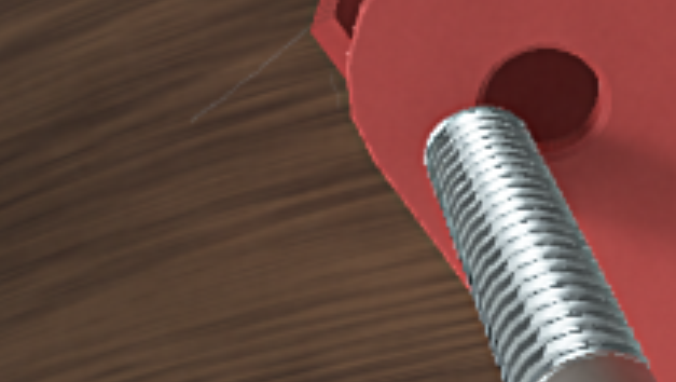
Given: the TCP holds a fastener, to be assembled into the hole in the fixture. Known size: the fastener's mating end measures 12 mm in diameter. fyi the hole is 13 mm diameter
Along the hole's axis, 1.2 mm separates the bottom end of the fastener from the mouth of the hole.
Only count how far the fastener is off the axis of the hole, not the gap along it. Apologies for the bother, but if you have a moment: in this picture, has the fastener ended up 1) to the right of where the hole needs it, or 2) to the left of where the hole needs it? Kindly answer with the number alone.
2
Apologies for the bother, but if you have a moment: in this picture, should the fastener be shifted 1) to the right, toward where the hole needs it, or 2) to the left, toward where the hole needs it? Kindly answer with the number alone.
1
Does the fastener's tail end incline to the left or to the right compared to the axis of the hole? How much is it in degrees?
Right, 9°
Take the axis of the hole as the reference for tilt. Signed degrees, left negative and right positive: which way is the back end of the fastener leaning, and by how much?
+9°
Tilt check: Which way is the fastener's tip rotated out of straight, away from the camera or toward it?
The tip is rotated 7° toward the camera.
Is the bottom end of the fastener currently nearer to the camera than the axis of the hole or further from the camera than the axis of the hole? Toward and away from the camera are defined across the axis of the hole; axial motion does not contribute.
Further
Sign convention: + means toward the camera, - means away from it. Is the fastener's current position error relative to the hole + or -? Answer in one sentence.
The error is -.
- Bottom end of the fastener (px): x=476, y=149
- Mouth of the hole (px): x=544, y=105
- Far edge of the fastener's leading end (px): x=484, y=189
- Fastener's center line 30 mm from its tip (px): x=552, y=320
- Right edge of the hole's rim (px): x=603, y=95
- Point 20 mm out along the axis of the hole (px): x=567, y=190
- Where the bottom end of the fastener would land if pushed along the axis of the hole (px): x=475, y=144
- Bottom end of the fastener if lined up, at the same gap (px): x=545, y=109
